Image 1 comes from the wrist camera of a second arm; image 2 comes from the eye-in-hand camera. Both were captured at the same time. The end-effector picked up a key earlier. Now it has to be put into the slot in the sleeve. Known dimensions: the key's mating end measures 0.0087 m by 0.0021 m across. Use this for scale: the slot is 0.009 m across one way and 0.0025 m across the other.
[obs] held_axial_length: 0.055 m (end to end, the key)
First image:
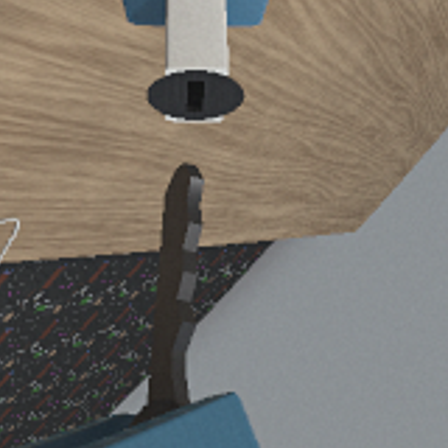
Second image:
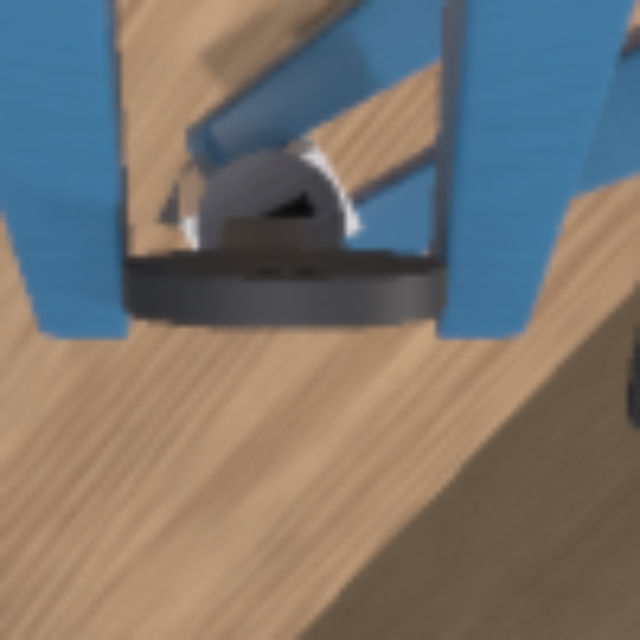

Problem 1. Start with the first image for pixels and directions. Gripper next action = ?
Tilt the key's back end 3° right, pivoting on its tip. Turn it 28° counterclockwise, as seen from its back end. Shift the key 1 mm right. Then push it straight in.
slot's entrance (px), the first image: (195,96)
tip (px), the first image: (186,167)
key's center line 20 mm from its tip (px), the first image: (177,303)
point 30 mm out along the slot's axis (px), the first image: (194,290)
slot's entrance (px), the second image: (270,224)
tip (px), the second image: (270,228)
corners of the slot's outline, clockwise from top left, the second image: (224,235), (305,191), (317,213), (236,257)
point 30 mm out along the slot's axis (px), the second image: (290,269)
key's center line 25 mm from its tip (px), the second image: (277,256)
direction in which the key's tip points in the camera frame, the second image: [0.09, -0.33, 0.94]
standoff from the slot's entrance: 12 mm
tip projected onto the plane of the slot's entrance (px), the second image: (264,213)
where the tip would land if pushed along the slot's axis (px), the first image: (186,96)
